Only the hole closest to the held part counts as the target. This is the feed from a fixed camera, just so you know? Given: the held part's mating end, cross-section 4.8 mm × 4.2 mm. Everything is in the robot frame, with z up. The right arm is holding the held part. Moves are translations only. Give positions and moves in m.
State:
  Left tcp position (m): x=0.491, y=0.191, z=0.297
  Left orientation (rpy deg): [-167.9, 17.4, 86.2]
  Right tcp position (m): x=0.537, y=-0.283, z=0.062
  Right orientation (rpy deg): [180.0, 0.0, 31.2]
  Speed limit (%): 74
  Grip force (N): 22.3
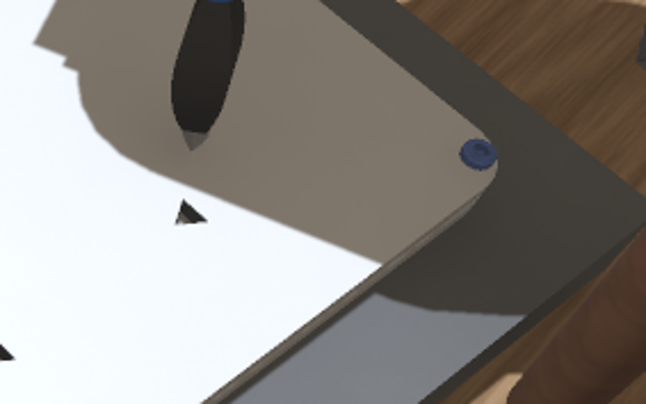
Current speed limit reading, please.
74%
